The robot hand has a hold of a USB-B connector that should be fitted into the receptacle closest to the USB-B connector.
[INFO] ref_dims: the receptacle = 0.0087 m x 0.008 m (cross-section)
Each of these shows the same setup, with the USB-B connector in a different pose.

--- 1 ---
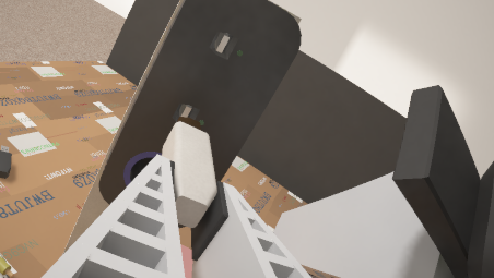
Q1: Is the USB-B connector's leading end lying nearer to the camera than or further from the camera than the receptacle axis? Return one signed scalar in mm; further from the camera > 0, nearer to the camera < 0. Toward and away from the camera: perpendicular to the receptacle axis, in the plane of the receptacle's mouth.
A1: 0.0
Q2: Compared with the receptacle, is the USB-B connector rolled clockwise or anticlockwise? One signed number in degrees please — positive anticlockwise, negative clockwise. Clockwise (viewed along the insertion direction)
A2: 0
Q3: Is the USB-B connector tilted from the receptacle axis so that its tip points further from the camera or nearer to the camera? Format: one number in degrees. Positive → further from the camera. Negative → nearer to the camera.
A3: 0
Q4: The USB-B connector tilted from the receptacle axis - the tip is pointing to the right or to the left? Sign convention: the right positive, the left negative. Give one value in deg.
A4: 0
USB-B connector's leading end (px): (185, 127)
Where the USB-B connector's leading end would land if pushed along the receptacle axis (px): (185, 115)

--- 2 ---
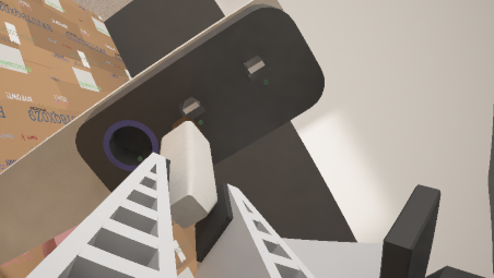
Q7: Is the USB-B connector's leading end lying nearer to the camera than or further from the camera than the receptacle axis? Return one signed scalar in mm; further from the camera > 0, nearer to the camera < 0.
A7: 0.6
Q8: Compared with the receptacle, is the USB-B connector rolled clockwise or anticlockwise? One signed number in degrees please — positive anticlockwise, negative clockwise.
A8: 3
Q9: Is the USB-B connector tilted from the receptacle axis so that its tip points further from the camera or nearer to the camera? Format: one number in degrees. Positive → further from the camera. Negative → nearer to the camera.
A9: 0
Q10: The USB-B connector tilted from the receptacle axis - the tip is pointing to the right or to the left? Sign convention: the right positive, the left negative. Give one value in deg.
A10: -3
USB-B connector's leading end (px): (185, 127)
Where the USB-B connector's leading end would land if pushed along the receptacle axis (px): (187, 109)

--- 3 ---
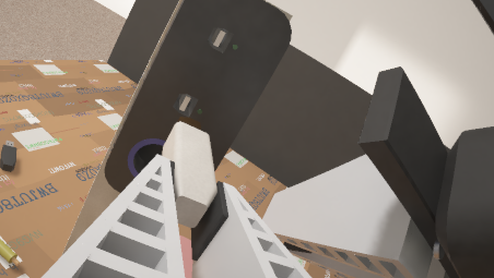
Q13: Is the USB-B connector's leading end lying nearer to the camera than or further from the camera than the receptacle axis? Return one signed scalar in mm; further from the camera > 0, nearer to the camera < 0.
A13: -0.2
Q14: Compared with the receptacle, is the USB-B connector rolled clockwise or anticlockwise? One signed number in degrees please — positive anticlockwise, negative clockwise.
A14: 0
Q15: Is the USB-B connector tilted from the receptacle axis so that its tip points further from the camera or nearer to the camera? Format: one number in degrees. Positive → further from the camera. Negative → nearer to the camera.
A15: 0
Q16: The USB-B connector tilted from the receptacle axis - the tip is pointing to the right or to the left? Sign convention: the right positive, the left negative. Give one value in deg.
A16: 0
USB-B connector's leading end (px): (185, 127)
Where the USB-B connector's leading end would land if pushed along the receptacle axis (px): (185, 104)

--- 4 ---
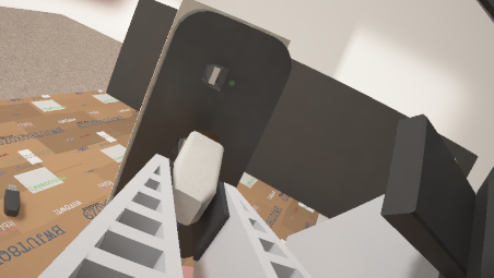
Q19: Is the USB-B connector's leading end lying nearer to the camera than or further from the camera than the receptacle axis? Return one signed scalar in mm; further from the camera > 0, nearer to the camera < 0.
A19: -5.9
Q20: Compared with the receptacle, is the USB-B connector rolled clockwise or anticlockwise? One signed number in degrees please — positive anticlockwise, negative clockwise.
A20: -6
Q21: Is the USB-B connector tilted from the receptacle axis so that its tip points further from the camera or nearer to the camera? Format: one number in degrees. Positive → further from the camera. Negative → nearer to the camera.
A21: 6
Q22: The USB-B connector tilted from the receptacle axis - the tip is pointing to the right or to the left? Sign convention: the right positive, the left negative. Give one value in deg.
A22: 10
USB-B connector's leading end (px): (204, 141)
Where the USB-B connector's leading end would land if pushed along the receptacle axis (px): (202, 132)

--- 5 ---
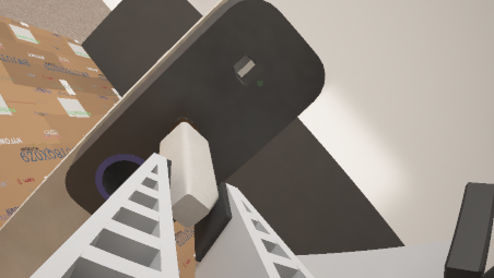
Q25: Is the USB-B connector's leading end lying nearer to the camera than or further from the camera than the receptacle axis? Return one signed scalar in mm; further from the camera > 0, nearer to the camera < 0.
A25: 0.0
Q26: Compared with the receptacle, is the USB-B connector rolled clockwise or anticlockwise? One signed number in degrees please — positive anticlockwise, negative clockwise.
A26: 0
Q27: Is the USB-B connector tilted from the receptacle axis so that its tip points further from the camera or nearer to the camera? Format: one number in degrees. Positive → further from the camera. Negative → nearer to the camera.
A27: 0
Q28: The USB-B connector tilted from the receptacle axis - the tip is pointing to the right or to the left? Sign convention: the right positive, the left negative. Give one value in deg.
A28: 0
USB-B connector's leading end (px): (183, 129)
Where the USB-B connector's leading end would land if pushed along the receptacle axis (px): (183, 129)

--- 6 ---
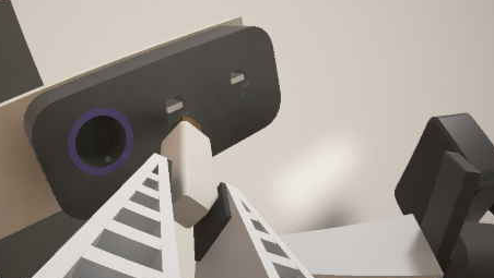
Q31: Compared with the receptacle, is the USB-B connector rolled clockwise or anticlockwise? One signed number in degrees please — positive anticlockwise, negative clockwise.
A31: 36
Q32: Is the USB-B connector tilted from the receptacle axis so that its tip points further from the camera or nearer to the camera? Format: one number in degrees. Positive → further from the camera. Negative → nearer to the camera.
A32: 25
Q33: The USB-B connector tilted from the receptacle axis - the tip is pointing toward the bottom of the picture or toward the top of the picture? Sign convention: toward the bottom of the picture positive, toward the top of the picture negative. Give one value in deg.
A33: -20
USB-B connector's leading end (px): (185, 127)
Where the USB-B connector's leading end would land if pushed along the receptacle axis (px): (174, 122)
